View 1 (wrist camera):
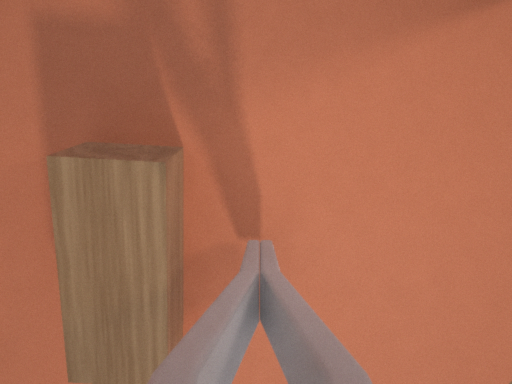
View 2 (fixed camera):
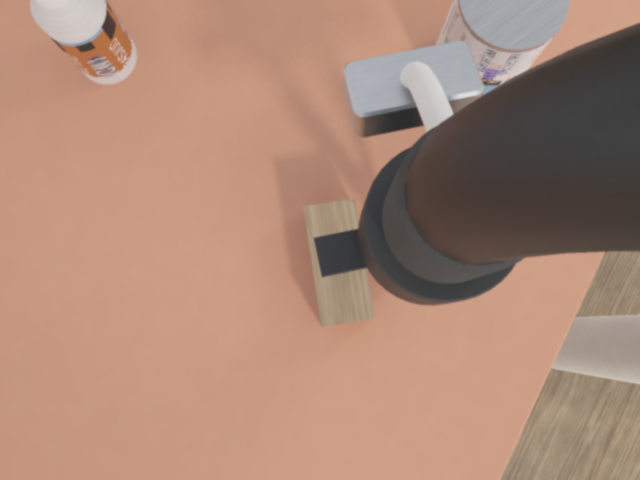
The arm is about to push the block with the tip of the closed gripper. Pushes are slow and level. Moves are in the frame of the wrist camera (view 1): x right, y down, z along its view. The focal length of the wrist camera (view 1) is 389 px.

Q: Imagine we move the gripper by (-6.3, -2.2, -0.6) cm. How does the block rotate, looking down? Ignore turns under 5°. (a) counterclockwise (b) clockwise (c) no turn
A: a
